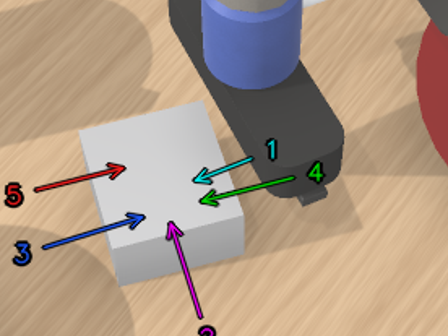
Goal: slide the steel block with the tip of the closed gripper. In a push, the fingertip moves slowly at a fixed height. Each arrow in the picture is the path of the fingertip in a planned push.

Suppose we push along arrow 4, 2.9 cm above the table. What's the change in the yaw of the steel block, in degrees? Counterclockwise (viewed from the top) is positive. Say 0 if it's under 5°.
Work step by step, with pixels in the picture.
The push goes from (293, 177) to (202, 201).
In the picture, it goes mostly left.
The center of mass is at (161, 192). Projected to the push's height, it's at (160, 181).
The push's line passes below the center of mass.
Pushing left, below the center of mass, turns it clockwise.
Answer: -9
